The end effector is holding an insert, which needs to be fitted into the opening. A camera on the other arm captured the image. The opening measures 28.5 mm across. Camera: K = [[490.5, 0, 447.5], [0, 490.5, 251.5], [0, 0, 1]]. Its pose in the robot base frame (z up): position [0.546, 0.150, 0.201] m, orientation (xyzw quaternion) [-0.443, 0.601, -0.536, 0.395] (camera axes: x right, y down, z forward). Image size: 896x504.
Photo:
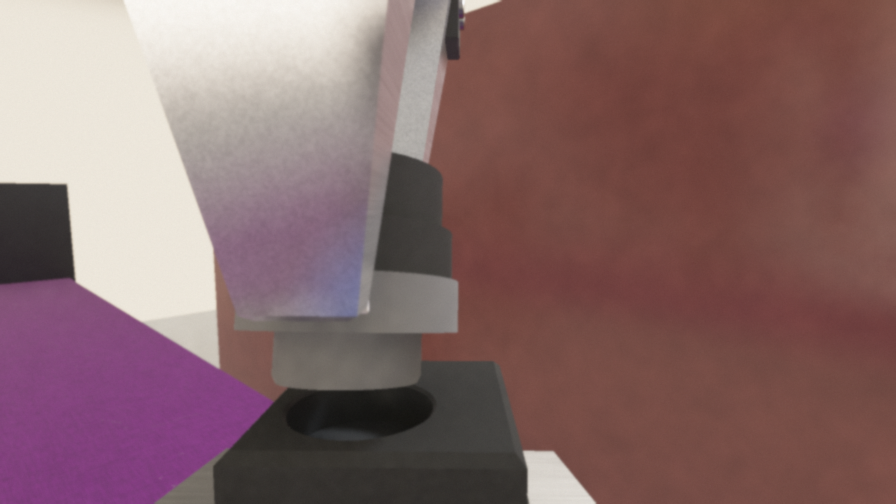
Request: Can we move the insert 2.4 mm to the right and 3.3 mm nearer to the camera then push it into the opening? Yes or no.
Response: No. That move goes the wrong way. Swing the insert's tail end 3 deg to the left and 13 deg nearer to the camera, pivoting on its leading end. Shift the insert 2.4 mm to the right and 3.3 mm further from the camera. Then push it straight in.
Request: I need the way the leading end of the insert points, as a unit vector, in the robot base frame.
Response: [-0.24, 0.09, -0.97]
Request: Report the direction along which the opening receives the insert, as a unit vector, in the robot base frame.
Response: [-0.02, 0.01, -1.00]
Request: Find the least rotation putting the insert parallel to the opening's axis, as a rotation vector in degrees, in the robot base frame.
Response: [-5, -13, 0]
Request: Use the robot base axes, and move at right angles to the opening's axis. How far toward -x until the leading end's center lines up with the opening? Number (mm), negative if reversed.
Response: -3.0
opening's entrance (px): [361, 405]
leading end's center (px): [348, 381]
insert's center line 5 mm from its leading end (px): [349, 354]
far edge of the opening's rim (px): [360, 380]
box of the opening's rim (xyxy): [285, 380, 432, 438]
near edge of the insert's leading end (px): [348, 390]
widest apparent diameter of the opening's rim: 148 px
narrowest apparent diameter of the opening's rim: 57 px
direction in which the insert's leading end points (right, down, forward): [-0.01, 0.99, -0.15]
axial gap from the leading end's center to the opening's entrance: 6.3 mm
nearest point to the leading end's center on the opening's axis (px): [360, 374]
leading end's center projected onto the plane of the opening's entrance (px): [348, 413]
